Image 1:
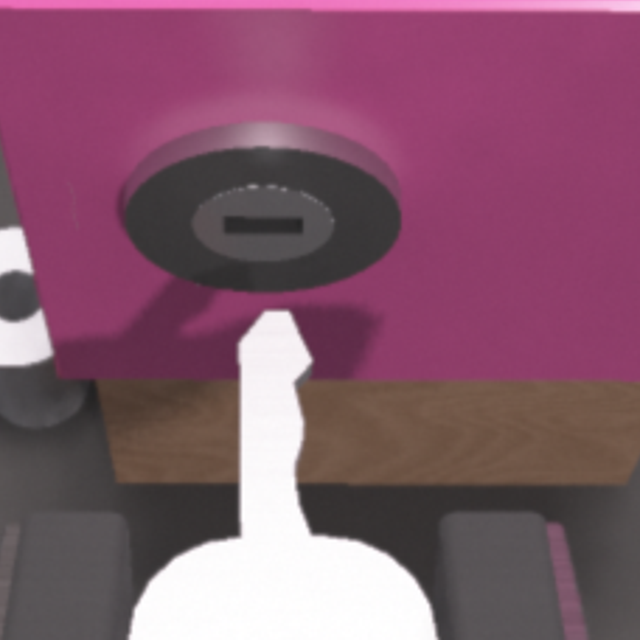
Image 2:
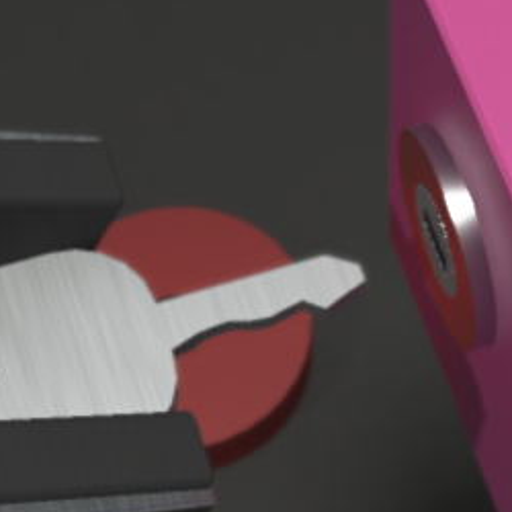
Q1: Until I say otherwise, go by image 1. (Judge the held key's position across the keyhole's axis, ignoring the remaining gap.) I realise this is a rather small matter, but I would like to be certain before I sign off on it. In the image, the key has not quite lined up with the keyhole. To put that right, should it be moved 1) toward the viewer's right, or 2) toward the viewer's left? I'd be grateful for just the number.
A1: 2
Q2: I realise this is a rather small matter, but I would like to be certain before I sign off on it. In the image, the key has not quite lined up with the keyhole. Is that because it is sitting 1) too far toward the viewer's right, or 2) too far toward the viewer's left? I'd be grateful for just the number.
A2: 1
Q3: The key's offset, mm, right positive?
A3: 1.2 mm
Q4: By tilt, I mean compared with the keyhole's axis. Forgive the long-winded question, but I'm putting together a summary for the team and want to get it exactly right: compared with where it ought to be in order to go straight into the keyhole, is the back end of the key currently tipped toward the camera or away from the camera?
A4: Toward
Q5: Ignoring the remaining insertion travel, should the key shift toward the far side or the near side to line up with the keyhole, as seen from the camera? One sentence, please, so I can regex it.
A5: It should shift toward the near side.
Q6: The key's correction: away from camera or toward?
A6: Toward the camera.
